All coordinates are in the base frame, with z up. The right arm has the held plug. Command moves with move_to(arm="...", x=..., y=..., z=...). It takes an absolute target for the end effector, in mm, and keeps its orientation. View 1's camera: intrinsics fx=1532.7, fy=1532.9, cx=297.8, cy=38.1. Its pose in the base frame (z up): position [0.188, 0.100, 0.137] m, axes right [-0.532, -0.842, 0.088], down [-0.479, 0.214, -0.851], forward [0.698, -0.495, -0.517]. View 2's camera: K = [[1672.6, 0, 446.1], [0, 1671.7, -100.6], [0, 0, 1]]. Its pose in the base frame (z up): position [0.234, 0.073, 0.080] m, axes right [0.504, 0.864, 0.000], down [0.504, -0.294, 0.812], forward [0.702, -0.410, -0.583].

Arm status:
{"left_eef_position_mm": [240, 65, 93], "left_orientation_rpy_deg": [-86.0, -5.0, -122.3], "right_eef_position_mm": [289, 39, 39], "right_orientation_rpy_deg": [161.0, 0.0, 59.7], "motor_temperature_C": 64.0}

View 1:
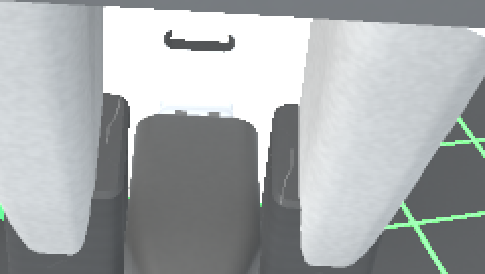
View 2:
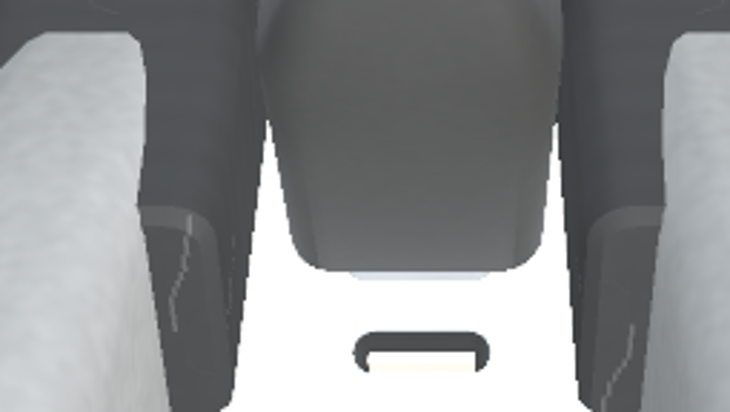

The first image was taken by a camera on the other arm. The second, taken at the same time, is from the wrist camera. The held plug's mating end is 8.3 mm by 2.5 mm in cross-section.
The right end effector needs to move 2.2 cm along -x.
move_to(arm="right", x=267, y=39, z=39)
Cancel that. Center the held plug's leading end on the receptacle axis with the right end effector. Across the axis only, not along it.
move_to(arm="right", x=289, y=39, z=39)
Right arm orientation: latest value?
[161.0, 0.0, 59.7]
